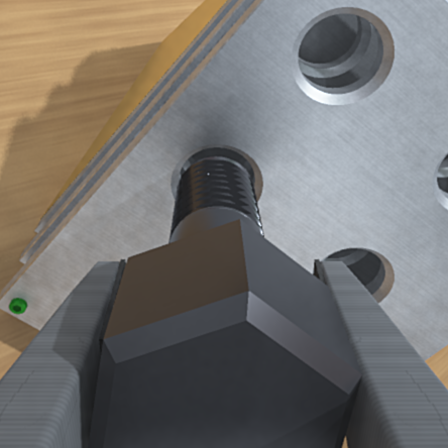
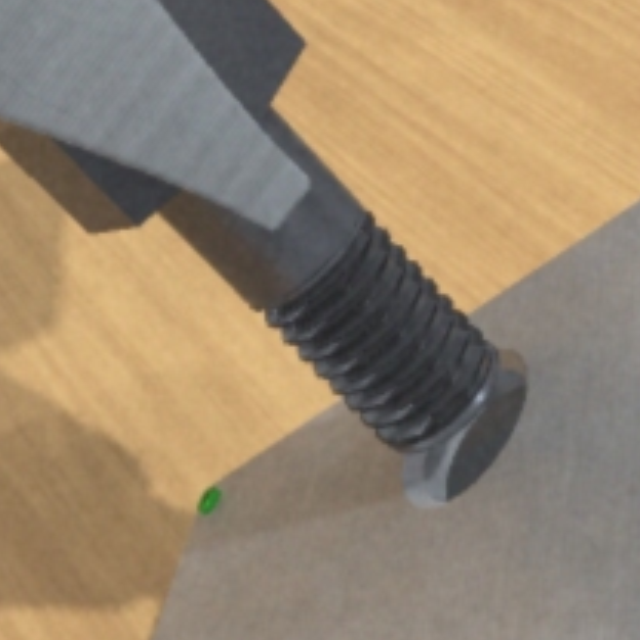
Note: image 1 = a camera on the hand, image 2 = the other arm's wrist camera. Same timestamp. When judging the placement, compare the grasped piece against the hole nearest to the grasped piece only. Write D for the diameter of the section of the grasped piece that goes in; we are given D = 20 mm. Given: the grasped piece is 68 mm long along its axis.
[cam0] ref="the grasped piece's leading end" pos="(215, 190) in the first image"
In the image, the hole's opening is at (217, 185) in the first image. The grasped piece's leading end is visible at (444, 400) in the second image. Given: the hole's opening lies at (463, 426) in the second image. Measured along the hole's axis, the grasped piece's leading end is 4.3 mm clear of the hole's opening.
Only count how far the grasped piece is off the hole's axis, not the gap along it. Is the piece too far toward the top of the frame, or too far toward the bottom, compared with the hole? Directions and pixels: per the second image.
Too far toward the top
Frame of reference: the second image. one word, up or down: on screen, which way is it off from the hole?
up
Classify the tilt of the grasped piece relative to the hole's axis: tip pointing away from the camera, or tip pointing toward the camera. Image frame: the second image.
Away
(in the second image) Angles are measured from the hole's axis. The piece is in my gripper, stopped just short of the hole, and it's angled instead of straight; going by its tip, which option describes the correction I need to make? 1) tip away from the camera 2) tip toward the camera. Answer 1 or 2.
2
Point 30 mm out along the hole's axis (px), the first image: (216, 267)
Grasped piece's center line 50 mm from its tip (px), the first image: (219, 328)
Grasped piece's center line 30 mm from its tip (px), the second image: (297, 245)
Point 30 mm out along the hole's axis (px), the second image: (289, 302)
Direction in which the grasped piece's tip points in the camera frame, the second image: [0.65, 0.70, 0.29]
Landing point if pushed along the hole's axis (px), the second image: (468, 417)
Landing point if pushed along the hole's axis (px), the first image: (215, 180)
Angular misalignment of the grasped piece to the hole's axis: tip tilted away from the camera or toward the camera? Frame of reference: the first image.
Away
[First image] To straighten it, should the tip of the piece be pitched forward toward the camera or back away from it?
The tip should be pitched forward toward the camera.
